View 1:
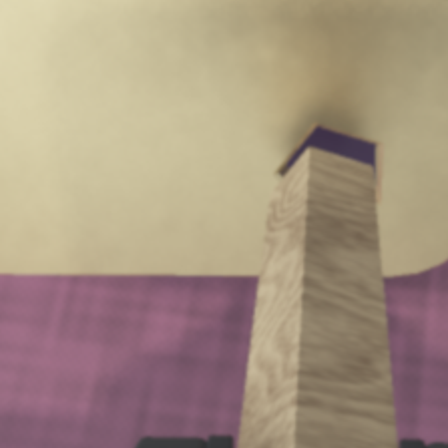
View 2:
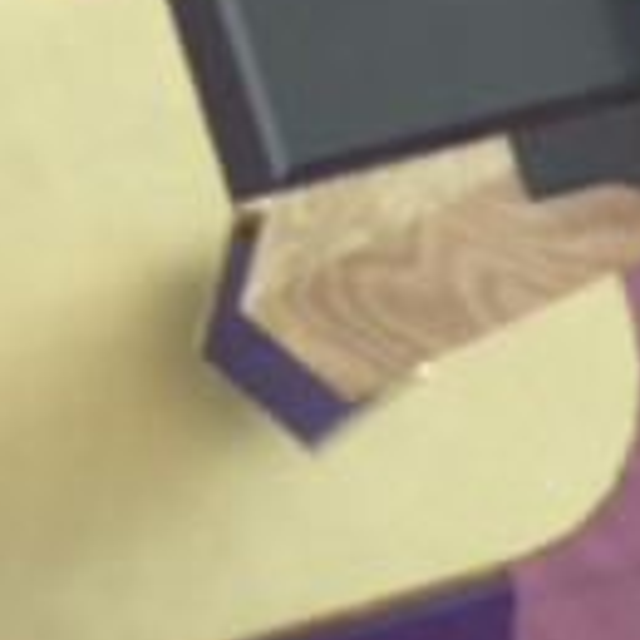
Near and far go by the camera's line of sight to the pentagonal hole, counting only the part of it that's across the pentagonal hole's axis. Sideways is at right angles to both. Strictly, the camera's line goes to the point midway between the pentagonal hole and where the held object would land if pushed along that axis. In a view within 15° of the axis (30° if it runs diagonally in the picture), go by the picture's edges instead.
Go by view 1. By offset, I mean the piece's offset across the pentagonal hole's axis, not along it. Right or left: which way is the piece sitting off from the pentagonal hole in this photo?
left

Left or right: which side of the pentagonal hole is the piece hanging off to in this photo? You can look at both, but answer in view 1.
left

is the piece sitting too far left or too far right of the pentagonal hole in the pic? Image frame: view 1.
too far left

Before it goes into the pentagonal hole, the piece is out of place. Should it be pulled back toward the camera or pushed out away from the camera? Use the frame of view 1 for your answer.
Pushed out
